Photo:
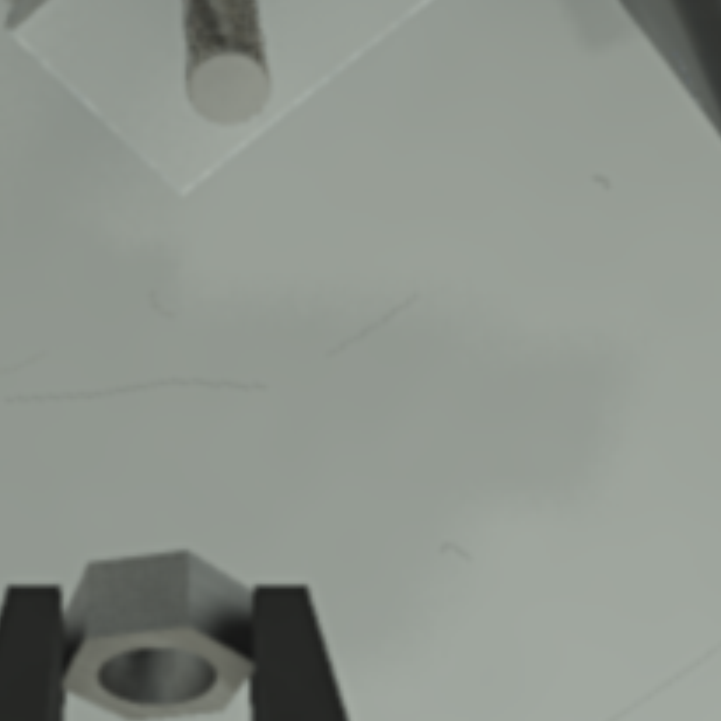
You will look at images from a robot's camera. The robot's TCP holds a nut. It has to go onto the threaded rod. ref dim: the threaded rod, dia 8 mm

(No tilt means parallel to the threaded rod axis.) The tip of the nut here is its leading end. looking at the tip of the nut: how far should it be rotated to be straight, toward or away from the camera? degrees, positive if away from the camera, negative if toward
+12°
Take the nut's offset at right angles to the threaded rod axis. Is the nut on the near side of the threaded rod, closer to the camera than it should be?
No
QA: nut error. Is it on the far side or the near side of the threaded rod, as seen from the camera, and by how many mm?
Far side, 21.9 mm
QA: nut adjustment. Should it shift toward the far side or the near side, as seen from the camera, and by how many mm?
Near side, 21.9 mm
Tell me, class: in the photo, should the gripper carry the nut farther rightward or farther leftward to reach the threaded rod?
It should carry it farther rightward.
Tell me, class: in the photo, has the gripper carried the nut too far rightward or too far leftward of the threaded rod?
It has carried it too far leftward.
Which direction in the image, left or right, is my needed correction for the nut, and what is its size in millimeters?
Right, 7.7 mm
